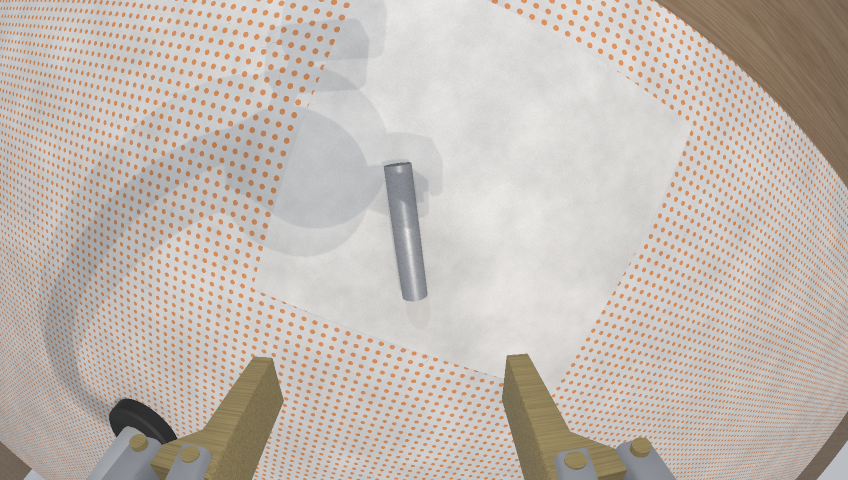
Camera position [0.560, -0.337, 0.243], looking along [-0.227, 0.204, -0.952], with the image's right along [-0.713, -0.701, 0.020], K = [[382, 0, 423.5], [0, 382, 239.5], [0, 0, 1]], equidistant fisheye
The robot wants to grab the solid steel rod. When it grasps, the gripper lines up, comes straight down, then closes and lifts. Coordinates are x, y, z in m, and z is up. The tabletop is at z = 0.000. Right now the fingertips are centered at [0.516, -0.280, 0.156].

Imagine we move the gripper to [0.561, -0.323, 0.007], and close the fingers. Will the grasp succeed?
No.
